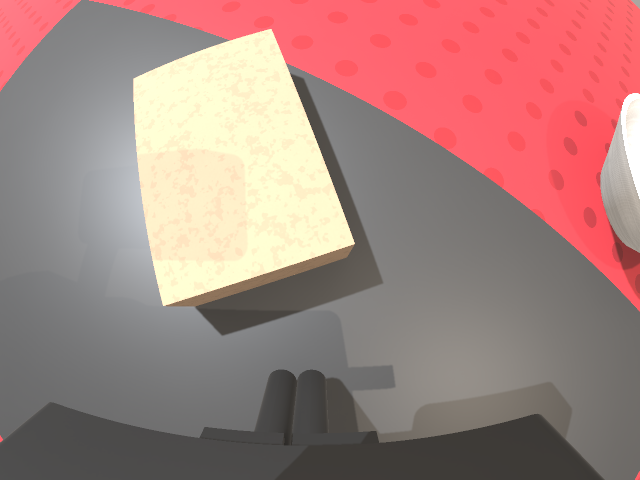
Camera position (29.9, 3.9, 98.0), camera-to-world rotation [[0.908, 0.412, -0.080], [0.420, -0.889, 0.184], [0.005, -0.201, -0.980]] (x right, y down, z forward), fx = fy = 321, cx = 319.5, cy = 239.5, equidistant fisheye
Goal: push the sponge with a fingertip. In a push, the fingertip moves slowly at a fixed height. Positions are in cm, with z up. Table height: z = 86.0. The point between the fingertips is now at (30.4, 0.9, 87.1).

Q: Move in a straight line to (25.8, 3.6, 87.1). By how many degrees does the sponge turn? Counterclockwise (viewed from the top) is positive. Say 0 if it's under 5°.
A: -12
